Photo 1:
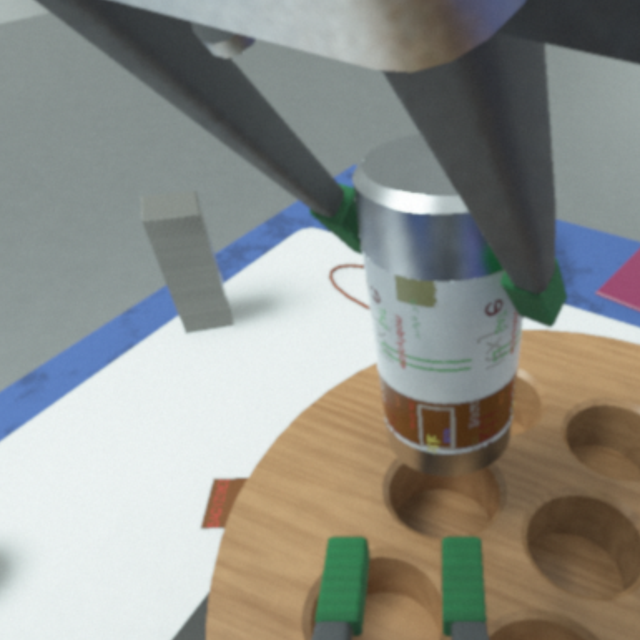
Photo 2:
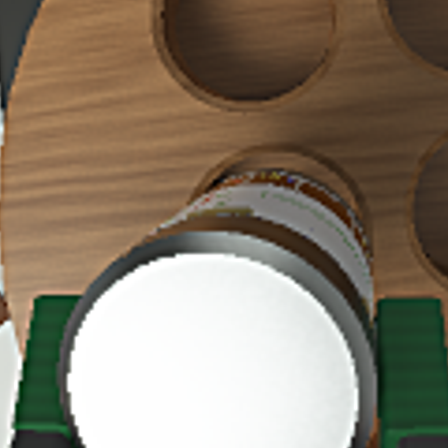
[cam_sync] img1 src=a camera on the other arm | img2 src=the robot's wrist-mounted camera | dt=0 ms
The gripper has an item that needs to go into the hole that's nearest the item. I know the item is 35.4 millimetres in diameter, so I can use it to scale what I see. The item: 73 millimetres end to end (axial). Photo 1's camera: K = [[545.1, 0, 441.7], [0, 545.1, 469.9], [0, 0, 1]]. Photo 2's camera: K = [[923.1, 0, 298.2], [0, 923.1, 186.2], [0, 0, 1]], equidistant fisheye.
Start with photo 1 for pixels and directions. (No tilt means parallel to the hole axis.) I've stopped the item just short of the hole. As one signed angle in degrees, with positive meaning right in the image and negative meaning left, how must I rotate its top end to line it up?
4°
